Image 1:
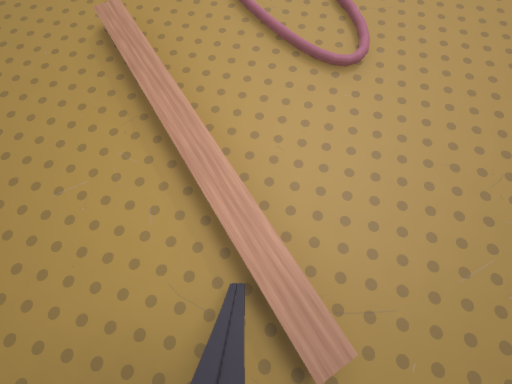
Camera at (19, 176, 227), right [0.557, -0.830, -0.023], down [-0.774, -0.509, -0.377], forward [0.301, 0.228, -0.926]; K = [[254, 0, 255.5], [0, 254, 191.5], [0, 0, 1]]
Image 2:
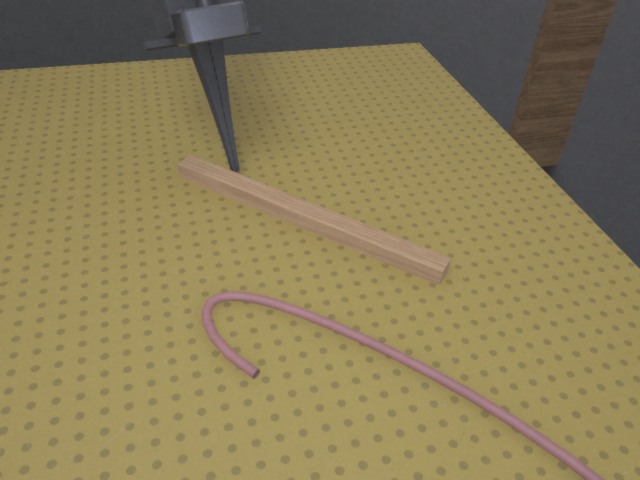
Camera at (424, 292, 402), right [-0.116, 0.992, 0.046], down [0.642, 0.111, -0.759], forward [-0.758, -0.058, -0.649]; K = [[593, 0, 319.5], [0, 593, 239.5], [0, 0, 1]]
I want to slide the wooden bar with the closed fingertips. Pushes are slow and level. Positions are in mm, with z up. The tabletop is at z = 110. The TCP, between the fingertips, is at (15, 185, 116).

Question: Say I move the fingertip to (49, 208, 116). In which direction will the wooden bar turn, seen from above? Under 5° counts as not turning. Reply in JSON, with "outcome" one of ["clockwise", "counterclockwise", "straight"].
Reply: {"outcome": "counterclockwise"}

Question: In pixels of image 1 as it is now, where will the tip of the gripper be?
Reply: (240, 196)

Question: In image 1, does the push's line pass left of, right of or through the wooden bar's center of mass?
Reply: Right of it
